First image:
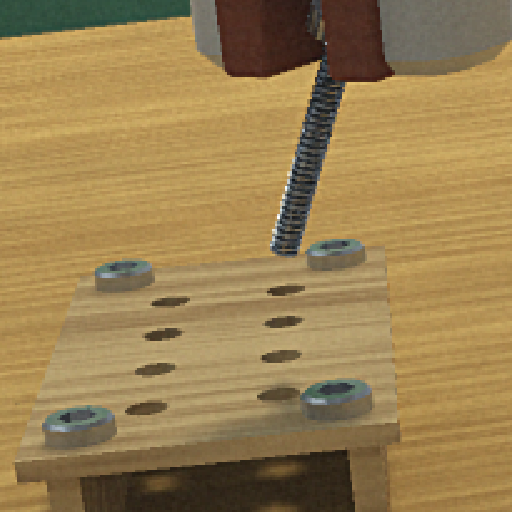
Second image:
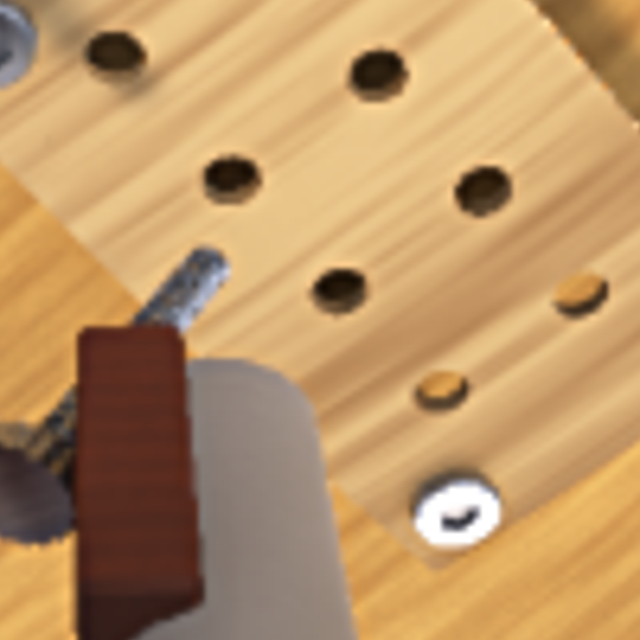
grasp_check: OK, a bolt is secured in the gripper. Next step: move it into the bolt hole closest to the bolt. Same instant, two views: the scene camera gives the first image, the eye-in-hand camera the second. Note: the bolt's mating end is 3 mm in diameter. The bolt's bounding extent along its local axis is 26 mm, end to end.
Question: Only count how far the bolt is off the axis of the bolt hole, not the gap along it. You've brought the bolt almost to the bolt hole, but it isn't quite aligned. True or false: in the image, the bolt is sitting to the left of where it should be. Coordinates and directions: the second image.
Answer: True

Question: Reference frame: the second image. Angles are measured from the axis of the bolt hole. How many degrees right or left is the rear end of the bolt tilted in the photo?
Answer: 26° left.
